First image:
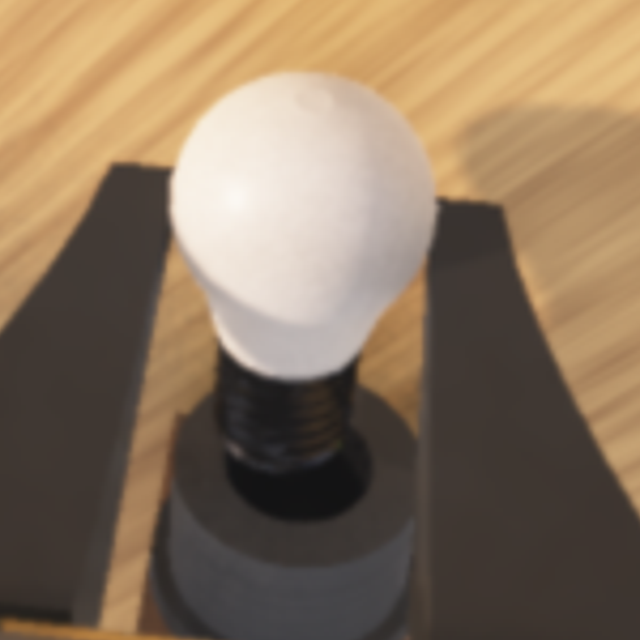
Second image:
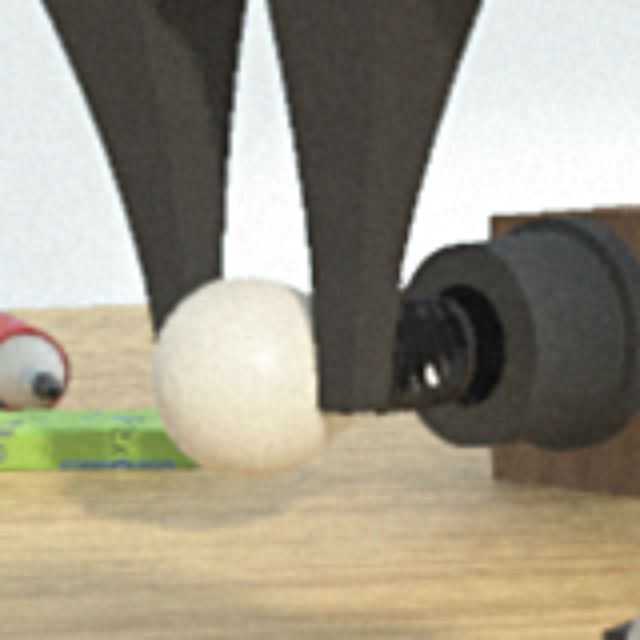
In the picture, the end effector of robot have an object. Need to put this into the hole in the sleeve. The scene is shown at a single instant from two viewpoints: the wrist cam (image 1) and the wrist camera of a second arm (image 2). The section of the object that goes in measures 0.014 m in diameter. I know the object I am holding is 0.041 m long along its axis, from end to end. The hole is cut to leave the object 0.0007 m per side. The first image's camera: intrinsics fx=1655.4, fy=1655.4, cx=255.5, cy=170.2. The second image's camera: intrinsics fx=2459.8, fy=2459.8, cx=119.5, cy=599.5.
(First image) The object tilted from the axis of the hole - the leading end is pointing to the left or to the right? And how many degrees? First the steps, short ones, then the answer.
Leading end at (280, 421)
30 mm back along its center line: (304, 194)
If it were straight, that would be at (303, 198)
The difference has a component of 0.1 px to the right
At about 11.4 px/mm, that's 0.1 / 11.4 = 0.0 mm
Its back end leans asin(0.0 / 30) = 0° that way
So: 0°

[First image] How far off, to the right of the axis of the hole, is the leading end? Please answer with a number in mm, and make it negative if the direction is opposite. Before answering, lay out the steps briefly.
Leading end at (280, 421), hole at (298, 462)
Gap along the axis ≈ 6.1 mm
Pushed straight in, it lands at (276, 459)
Its miss has a component of 22.1 px to the left
Scale that way ≈ 9.82 px/mm
Offset = 22.1 / 9.82 = 2.3 mm
So: -2.3

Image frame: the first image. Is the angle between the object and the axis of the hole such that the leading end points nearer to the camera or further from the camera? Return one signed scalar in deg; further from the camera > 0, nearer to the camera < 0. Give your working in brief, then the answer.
If it were straight, the object would be seen about 40° from end-on
It's seen about 41° from end-on
Its back end leans 41 - 40 = 1° further from the camera, so its leading end points nearer to the camera
So: -1
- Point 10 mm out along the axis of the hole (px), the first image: (306, 397)
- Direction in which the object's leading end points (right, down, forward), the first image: [-0.06, 0.76, 0.65]
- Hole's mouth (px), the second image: (463, 345)
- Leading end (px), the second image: (438, 350)
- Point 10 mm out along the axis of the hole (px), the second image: (402, 352)
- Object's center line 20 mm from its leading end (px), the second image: (311, 368)
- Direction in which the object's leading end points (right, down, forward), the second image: [0.82, -0.16, 0.56]
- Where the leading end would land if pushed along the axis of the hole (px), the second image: (475, 345)

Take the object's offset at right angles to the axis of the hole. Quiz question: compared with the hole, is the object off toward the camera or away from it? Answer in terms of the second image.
Toward it

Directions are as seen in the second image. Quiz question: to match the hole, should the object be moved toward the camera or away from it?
Away from it
